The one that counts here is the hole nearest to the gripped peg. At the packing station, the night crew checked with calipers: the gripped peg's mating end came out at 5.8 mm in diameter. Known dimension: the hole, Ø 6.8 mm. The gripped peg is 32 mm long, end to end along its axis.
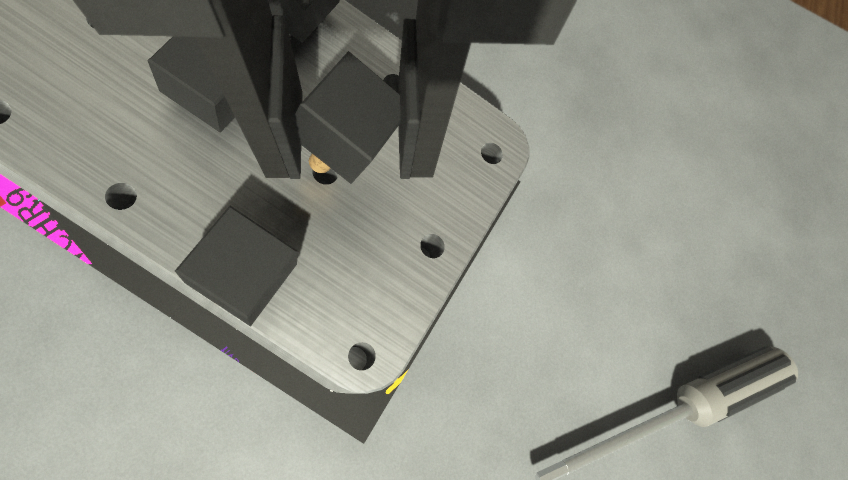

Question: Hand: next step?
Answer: Tilt the gripped peg's upper end 11° left, pivoting on its bottom. Shift the gripped peg 2.0 mm right and 0.7 mm to the near side. Then guide it straight in.
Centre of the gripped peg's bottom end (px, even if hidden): [319, 163]
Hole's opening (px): [325, 172]
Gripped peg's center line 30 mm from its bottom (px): [357, 108]
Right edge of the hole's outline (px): [338, 175]
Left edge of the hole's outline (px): [312, 169]
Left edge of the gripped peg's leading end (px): [310, 160]
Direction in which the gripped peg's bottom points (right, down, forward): [-0.43, 0.25, 0.87]
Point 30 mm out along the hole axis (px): [337, 118]
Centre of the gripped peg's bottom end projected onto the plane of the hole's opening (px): [318, 168]
